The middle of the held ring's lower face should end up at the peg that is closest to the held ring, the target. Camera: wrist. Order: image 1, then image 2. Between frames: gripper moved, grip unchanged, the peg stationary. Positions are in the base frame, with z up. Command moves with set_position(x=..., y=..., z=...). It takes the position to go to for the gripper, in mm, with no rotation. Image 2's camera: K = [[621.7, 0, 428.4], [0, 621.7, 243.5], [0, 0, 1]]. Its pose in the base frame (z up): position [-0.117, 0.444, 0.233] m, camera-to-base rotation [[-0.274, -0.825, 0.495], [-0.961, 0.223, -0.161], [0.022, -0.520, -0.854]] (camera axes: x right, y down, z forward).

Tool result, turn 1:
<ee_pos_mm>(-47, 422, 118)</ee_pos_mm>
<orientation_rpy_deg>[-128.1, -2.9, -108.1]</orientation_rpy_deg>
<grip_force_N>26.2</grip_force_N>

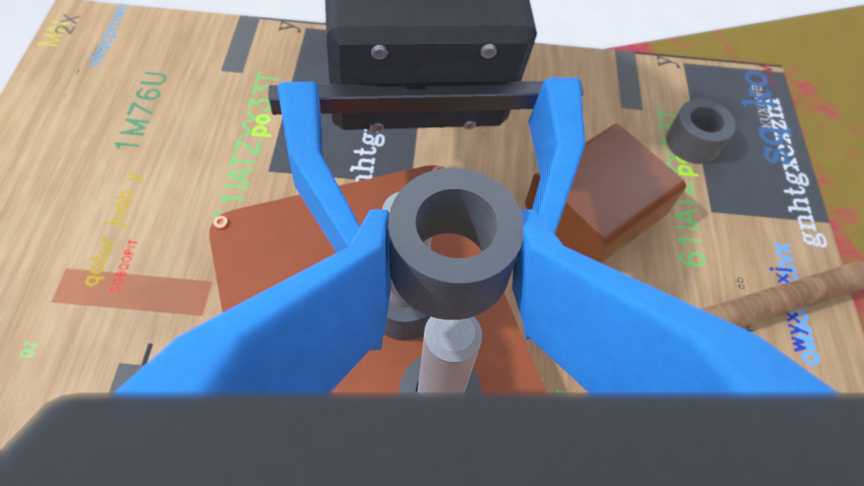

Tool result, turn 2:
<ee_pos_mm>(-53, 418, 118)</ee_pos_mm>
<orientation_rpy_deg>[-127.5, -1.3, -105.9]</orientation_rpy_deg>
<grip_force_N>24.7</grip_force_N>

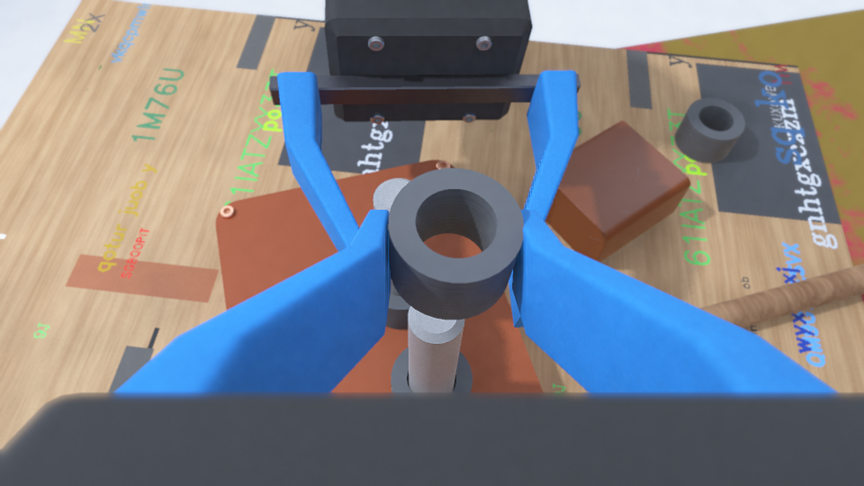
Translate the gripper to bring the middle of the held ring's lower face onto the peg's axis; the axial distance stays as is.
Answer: set_position(x=-52, y=420, z=118)
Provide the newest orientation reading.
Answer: [-127.5, -1.3, -105.9]
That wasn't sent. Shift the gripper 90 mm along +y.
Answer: set_position(x=-53, y=508, z=118)
